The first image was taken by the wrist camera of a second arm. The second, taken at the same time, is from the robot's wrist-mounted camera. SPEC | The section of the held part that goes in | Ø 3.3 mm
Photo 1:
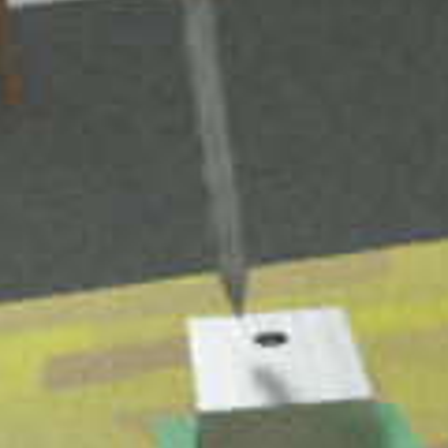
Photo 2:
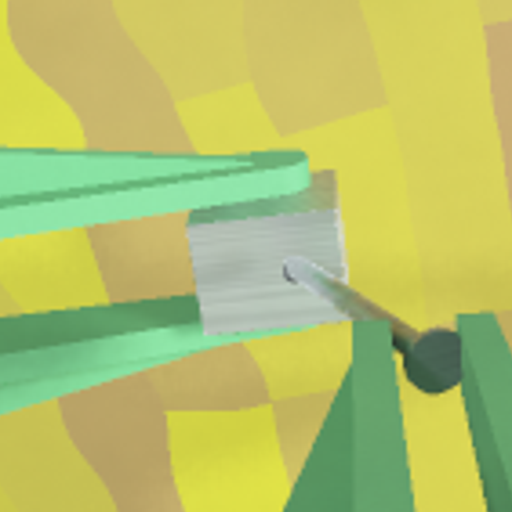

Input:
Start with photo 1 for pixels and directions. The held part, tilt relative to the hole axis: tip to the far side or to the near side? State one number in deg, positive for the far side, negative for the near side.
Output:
-24
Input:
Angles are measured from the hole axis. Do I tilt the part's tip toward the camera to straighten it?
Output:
No.
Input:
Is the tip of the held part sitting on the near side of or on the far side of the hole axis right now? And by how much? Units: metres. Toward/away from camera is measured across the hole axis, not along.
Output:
near side, 0.001 m
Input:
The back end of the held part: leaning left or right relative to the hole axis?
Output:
left
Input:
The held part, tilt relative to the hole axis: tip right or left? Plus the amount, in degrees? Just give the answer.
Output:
right, 4 degrees
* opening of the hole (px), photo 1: (270, 339)
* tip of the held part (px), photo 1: (239, 319)
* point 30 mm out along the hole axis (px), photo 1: (254, 57)
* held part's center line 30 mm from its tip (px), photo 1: (199, 29)
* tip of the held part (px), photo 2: (285, 258)
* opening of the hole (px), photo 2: (296, 271)
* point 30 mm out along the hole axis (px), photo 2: (288, 368)
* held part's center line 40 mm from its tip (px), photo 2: (420, 350)
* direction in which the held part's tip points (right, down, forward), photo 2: [-0.33, -0.19, 0.92]
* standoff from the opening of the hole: 0.003 m
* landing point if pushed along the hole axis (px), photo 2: (286, 250)
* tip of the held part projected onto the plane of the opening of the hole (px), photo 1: (241, 345)
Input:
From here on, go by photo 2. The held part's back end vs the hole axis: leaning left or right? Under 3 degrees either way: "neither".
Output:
right
